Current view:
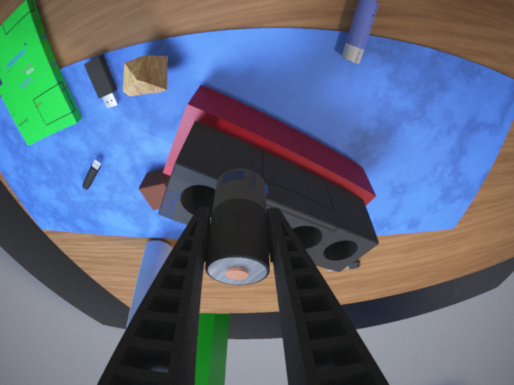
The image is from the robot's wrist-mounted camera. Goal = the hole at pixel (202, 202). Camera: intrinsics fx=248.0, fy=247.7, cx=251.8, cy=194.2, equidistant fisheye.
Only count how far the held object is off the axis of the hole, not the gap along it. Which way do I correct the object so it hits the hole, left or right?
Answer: left
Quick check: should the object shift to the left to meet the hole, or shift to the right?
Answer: It should shift to the left.
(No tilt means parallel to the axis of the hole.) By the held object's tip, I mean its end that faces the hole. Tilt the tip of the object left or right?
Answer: Right
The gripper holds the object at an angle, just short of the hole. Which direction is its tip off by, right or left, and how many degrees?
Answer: Left, 2 degrees
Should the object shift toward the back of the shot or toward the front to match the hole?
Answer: Toward the back
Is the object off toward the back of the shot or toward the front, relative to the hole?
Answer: Toward the front
